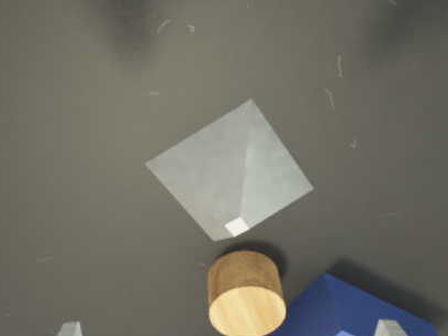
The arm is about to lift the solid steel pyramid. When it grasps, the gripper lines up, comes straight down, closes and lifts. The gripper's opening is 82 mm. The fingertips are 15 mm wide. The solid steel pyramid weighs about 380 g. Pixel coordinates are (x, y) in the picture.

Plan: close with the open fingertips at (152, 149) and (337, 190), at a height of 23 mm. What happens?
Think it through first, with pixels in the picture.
Way in: clear.
The fingers overlap it by 8 mm from their tips.
They meet a corner or a slope.
That's too steep for friction to hold.
Answer: It slips out of the fingers as they lift.
